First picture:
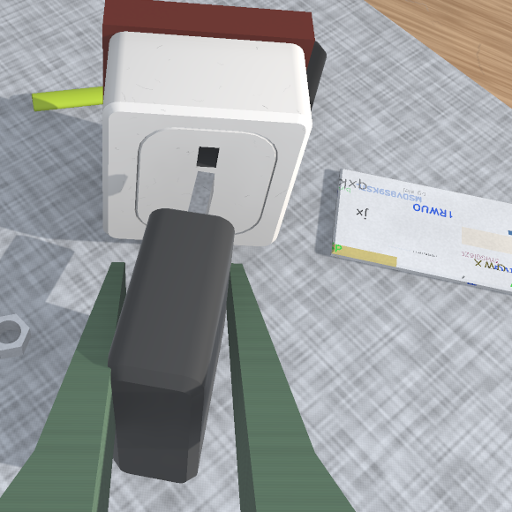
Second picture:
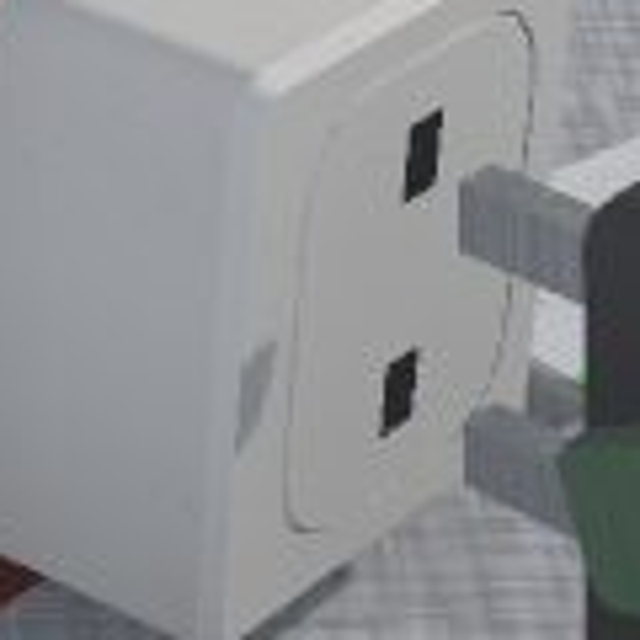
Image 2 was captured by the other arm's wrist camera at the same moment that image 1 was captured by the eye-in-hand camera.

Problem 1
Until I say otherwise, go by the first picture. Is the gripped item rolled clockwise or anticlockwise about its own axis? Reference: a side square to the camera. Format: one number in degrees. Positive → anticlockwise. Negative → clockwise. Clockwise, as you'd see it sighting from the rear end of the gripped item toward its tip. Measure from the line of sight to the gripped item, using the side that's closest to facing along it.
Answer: 6
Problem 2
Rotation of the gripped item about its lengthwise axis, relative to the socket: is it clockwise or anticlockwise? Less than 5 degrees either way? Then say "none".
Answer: none
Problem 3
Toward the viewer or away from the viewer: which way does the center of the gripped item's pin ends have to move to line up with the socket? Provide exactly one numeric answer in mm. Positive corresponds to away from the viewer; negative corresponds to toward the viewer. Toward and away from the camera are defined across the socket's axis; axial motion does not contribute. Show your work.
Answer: The first picture: tip at (204,211), socket at (202,186)
The second picture: tip at (473,326), socket at (410,276)
Let g be the gap along the axis, d the offset away from the first picture's camera, and s the offset to the right in the first picture
s ≈ 0.2 mm
In the first picture it looks 6.3 mm out along the axis: 0.78 g + 0.63 d = 6.3
In the second picture it looks 1.8 mm across the axis (down is positive): 0.77 d - 0.63 s = 1.8
Solving: g = 6.1 mm, d = 2.5 mm
Answer: -2.5
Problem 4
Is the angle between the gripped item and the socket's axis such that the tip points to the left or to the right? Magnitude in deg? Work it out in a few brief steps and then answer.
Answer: Tip at (204,211)
50 mm back along its center line: (163,387)
If it were straight, that would be at (205,401)
The difference has a component of 41.2 px to the left
At about 4.81 px/mm, that's 41.2 / 4.81 = 8.6 mm
Its rear end leans asin(8.6 / 50) = 10° that way, so its tip points to the right
Answer: 10 degrees right
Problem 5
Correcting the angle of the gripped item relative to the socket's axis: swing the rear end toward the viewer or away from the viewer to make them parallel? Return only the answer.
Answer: Away
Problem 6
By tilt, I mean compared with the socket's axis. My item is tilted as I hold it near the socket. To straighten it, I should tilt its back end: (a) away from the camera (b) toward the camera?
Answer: a
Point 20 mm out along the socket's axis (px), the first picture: (203,252)
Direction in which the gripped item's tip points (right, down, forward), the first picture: [0.18, -0.74, 0.65]
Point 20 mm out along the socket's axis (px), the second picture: (619,362)
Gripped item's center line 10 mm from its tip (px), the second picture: (565,367)
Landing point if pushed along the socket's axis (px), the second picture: (411,300)
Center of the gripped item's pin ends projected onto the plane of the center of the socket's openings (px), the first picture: (204,192)
